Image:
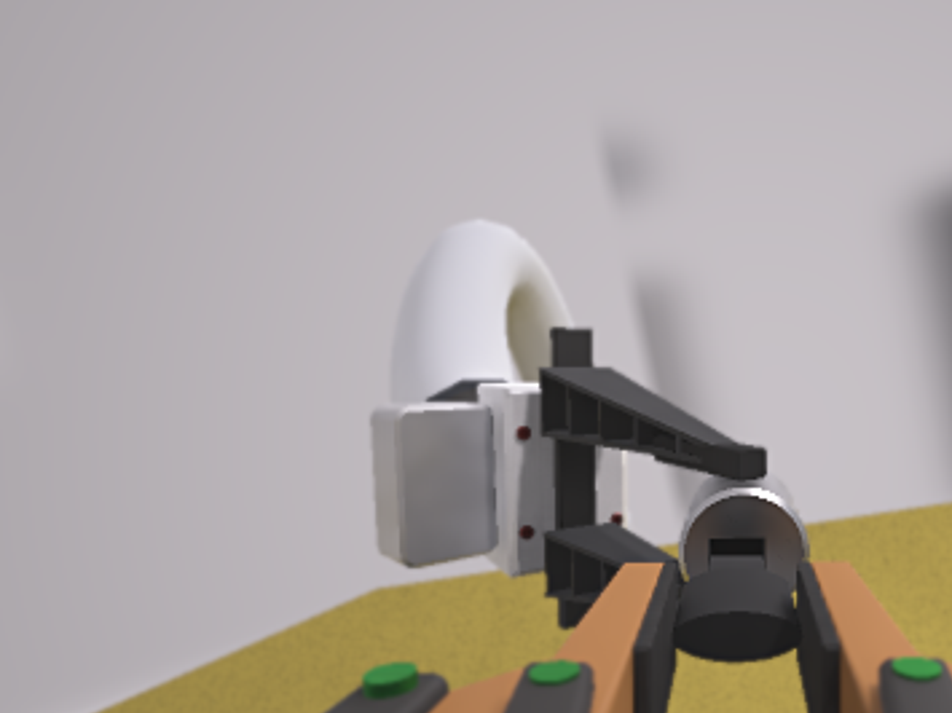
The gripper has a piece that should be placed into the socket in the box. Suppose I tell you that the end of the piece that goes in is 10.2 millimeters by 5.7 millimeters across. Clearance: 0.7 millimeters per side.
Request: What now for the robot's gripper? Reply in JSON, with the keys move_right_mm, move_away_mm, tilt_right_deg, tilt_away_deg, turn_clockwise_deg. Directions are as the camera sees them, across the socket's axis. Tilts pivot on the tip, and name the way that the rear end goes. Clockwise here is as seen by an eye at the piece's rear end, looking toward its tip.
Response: {"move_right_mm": 0.0, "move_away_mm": 0.0, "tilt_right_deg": 0, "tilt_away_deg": 0, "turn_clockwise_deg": 0}
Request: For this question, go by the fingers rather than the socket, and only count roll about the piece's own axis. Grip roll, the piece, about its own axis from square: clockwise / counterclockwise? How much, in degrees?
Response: 0°
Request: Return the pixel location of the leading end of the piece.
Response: (737, 569)
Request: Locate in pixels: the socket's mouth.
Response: (737, 556)
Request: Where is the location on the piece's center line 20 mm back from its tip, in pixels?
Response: (737, 605)
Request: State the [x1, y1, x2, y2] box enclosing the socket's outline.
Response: [709, 539, 764, 572]
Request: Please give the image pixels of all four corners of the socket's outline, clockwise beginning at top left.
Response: (709, 539), (764, 539), (764, 572), (709, 572)
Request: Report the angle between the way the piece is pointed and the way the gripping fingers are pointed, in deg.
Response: 0
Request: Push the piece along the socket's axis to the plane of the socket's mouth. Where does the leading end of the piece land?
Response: (737, 556)
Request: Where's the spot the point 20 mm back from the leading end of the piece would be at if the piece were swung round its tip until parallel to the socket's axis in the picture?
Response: (737, 604)
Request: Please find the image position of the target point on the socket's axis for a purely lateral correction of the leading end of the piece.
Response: (737, 569)
